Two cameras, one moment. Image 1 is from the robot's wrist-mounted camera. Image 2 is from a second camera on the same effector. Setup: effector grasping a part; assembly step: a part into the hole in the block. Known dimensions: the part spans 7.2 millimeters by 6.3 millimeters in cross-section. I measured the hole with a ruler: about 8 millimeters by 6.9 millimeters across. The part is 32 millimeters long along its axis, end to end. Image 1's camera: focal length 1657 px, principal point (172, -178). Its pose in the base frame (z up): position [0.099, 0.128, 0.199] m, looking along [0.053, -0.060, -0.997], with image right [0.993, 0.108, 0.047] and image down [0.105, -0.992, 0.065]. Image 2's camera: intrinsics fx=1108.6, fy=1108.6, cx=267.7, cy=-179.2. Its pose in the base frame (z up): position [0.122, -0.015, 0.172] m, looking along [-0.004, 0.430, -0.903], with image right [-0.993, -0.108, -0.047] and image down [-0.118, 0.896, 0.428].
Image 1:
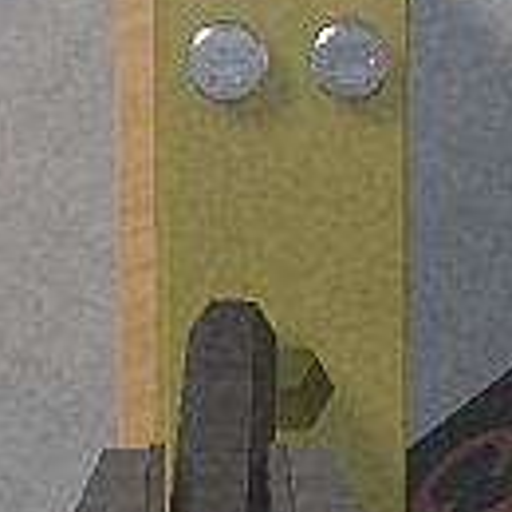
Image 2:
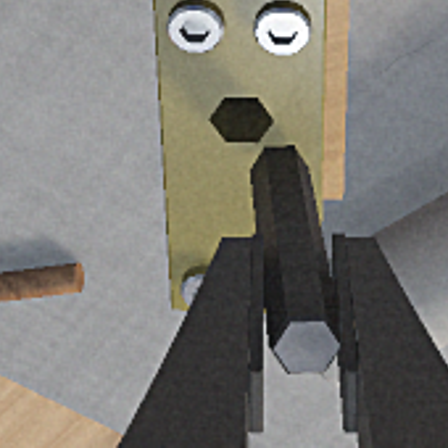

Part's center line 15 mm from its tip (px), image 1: (225, 451)

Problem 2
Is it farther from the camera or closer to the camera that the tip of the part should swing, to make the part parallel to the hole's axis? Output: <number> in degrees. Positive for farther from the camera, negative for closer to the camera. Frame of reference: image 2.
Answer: -13

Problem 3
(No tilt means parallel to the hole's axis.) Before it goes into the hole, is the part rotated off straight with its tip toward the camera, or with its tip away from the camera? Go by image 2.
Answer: It's rotated with its tip away from the camera.
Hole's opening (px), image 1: (287, 389)
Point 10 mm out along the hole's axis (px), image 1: (302, 442)
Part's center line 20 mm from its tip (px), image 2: (294, 268)
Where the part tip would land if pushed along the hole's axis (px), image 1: (231, 323)

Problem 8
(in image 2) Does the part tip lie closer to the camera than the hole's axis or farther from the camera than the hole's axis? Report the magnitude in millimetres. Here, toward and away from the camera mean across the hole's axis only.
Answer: 5.3 mm farther

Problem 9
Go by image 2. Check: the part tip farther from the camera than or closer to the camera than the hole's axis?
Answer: Farther
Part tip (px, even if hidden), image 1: (232, 331)

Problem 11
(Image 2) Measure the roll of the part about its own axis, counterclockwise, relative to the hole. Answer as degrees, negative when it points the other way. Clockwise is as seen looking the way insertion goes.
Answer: 0
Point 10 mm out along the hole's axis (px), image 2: (235, 179)
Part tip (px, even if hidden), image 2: (279, 167)
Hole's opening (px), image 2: (241, 120)
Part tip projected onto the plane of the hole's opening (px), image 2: (279, 157)

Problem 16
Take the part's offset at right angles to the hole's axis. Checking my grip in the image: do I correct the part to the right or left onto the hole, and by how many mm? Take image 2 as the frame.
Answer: Left, 5.0 mm

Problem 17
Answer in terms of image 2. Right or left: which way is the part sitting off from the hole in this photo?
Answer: right
